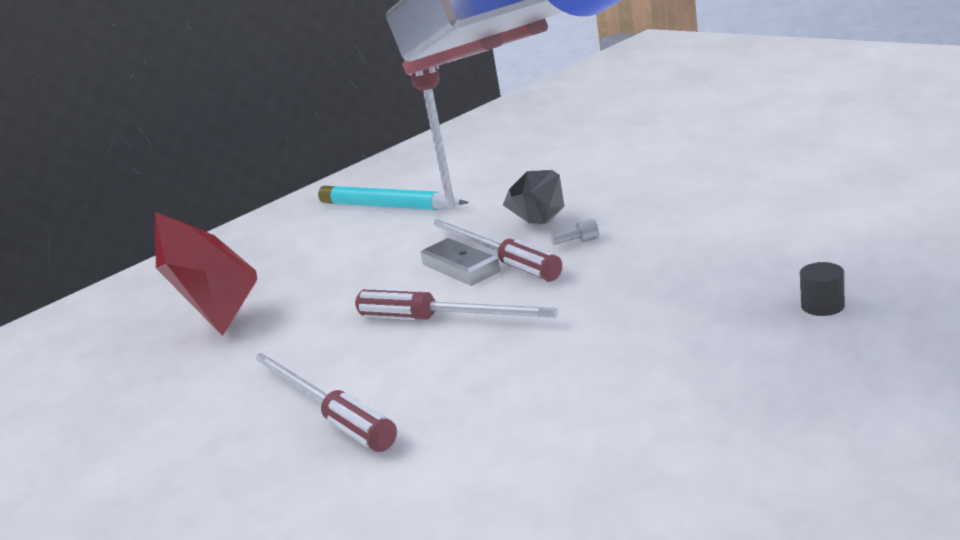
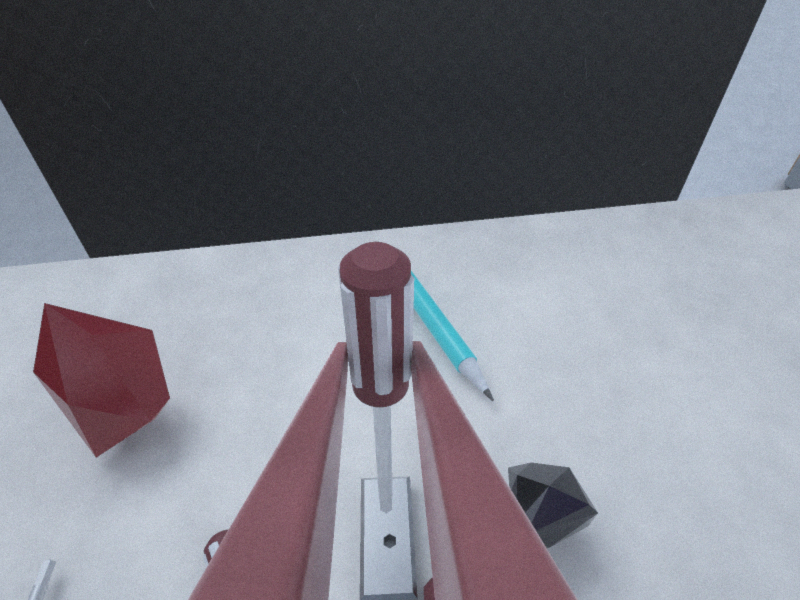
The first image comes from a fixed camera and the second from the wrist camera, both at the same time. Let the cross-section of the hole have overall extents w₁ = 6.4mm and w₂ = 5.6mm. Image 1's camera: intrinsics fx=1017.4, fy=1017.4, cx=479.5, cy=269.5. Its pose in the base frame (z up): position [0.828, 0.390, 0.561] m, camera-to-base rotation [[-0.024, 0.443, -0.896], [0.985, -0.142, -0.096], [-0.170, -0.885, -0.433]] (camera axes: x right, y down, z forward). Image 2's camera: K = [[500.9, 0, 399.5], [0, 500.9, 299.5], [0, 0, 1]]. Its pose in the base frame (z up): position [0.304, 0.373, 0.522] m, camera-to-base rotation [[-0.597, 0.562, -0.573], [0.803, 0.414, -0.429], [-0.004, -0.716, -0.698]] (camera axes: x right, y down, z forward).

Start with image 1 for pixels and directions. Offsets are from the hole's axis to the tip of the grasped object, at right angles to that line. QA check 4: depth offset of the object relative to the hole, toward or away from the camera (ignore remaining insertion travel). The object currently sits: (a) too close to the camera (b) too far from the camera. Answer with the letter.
b
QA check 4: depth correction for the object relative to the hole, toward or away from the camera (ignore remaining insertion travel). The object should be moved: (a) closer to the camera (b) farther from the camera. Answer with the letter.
a
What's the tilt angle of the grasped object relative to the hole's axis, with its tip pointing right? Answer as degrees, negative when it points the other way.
0
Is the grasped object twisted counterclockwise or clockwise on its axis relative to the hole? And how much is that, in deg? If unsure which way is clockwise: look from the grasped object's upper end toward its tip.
0°
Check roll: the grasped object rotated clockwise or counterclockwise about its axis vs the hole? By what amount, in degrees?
0°
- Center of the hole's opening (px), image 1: (462, 253)
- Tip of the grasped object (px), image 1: (451, 207)
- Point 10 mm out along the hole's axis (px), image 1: (460, 239)
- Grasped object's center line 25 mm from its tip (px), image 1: (444, 170)
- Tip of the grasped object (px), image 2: (386, 507)
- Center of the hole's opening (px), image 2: (389, 541)
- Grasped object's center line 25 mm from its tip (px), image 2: (384, 476)
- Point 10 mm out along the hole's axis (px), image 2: (389, 532)
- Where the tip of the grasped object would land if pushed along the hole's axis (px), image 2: (387, 537)
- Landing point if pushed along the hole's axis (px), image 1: (460, 253)
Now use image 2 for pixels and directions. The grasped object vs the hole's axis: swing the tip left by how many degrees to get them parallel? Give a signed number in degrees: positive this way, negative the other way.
0
